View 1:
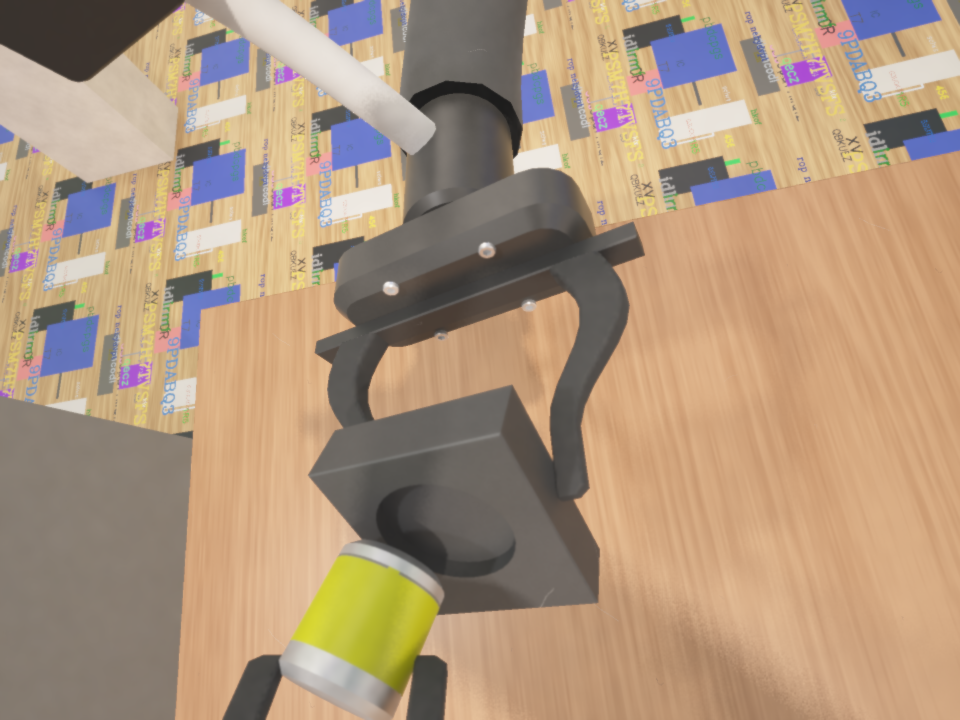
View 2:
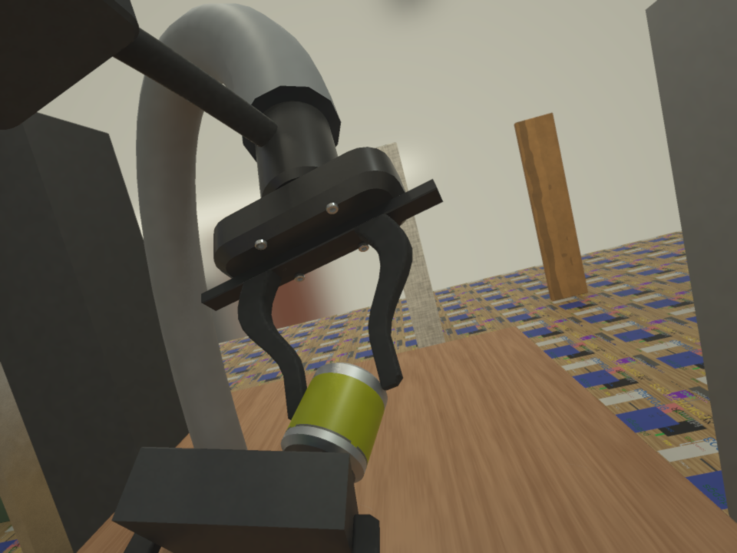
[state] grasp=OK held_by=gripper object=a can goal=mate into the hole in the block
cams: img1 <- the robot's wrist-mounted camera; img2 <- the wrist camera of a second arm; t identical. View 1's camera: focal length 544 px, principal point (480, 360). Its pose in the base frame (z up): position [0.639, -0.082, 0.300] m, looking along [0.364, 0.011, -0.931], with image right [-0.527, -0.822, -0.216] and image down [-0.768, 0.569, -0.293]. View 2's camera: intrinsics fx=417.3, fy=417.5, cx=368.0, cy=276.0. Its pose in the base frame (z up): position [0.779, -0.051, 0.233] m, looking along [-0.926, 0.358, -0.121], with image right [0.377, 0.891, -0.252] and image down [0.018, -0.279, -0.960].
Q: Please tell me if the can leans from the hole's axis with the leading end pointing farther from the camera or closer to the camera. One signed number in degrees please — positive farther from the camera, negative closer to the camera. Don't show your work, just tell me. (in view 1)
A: -15
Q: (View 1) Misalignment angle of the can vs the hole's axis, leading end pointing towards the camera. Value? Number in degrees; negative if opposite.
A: 15
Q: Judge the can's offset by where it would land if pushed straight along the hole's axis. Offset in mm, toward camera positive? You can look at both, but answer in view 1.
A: -9.7 mm
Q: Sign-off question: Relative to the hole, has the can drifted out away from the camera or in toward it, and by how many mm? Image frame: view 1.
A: Out away from the camera, 9.7 mm
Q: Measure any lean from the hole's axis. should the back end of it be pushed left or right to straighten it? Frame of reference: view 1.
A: right
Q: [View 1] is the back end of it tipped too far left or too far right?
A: left
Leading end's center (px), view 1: (396, 564)
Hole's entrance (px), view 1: (444, 534)
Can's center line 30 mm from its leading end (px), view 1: (330, 699)
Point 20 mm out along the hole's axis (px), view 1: (420, 613)
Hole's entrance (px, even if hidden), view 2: (271, 483)
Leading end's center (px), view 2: (319, 466)
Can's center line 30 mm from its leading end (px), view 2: (352, 384)
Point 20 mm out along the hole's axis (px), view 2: (283, 416)
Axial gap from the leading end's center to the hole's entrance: 5.7 mm
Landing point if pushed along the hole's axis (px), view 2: (316, 486)
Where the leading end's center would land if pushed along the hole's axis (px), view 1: (404, 544)
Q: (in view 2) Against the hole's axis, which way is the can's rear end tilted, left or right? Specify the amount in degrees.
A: Right, 16°
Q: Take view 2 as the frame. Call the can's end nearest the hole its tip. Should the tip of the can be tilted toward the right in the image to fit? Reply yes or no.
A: yes
